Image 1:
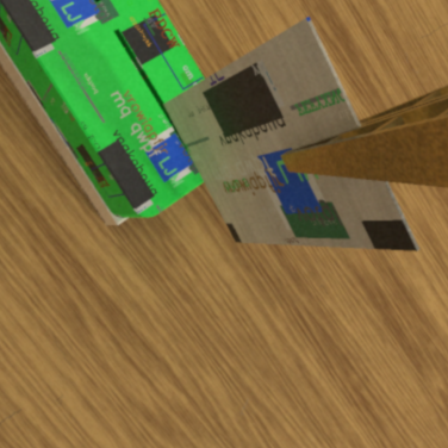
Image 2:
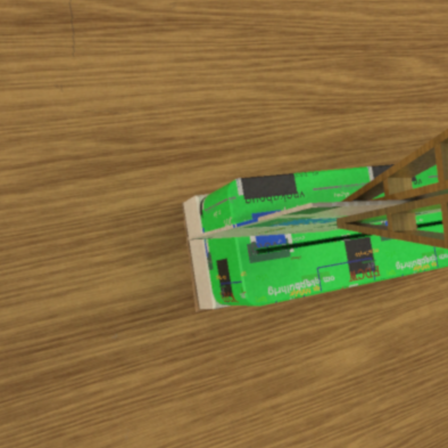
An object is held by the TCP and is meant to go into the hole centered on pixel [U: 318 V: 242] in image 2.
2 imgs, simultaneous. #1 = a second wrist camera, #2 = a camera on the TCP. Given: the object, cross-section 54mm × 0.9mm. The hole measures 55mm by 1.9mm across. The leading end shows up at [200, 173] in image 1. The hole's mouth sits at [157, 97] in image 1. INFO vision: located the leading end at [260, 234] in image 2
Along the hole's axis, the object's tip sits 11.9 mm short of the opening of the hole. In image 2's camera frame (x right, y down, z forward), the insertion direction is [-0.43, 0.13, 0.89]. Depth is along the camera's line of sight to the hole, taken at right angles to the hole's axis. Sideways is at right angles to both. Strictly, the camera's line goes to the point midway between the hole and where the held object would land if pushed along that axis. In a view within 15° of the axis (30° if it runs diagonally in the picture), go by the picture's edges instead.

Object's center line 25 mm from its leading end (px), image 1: [233, 166]
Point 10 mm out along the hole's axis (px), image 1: [166, 91]
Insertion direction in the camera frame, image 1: [-0.41, 0.09, 0.91]
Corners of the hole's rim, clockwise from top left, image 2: [257, 249], [371, 231], [372, 235], [258, 254]
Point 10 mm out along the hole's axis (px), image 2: [330, 239]
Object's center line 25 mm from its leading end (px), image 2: [291, 227]
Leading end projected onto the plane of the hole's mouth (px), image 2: [248, 237]
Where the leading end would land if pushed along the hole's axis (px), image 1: [188, 176]
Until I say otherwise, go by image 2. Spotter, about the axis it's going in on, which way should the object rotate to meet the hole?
Counterclockwise
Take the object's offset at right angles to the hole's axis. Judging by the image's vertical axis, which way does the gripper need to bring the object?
Down
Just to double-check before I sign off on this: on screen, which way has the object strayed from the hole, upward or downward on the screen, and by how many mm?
Upward, 7.9 mm
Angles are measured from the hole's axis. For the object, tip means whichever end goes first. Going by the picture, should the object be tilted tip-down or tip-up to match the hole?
tip-down
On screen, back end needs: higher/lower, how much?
Higher, 2°
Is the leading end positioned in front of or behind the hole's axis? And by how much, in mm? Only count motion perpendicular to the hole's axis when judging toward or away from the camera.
In front, 29.7 mm
